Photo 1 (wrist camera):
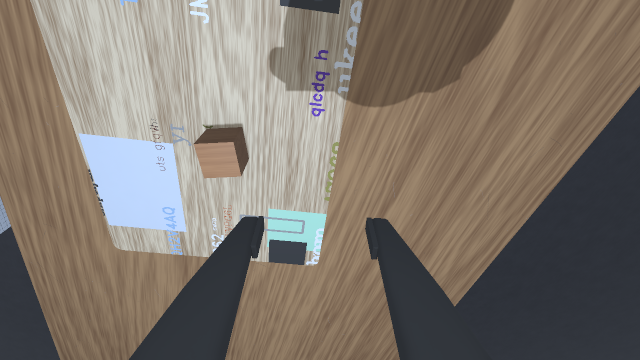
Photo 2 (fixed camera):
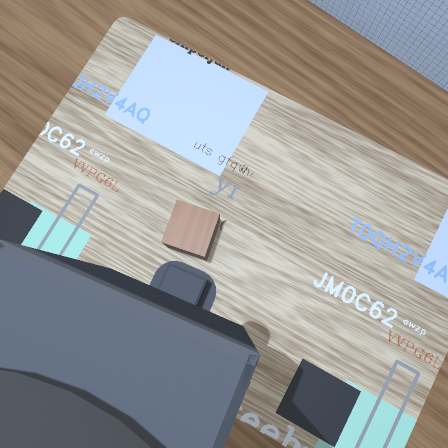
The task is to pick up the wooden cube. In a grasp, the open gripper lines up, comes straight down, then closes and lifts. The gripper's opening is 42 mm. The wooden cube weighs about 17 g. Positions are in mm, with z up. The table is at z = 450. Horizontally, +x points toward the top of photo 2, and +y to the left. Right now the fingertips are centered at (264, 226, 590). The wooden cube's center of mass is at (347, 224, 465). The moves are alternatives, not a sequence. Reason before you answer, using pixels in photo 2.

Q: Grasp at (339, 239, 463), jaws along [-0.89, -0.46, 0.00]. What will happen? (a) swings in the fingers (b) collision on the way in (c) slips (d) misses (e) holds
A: Open fingertips: (158, 217) and (184, 270)
Their height above the table: 13 mm
Way in: clear.
The fingers overlap it by 18 mm from their tips.
They meet a corner or a slope.
That's too steep for friction to hold.
Answer: c

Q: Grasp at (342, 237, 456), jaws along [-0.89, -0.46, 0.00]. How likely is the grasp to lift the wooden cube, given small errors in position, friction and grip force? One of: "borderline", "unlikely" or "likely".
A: Open fingertips: (163, 215) and (188, 267)
Their height above the table: 6 mm
Way in: clear.
The fingers overlap it by 25 mm from their tips.
They meet a corner or a slope.
That's too steep for friction to hold.
Answer: unlikely

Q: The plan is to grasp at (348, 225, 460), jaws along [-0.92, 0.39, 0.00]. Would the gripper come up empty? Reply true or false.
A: Open fingertips: (180, 258) and (204, 205)
Their height above the table: 10 mm
Way in: clear.
The fingers overlap it by 20 mm from their tips.
Width at the pads: 30 mm
Once gripped, the pads press on it head-on.
Weight: about 17 g
Center of mass: (192, 231), 1 mm horizontally from the middle of where it's gripped
The pads can hold that.
Answer: false
